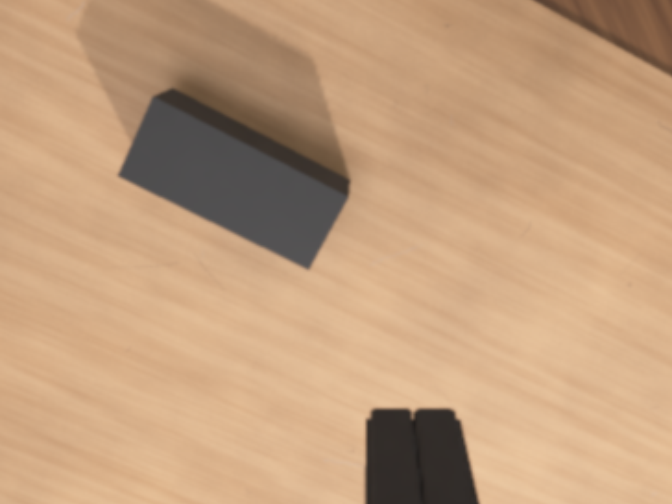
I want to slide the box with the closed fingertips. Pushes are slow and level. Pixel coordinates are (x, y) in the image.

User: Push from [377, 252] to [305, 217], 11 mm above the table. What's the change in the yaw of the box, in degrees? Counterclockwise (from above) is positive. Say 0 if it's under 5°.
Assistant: 0
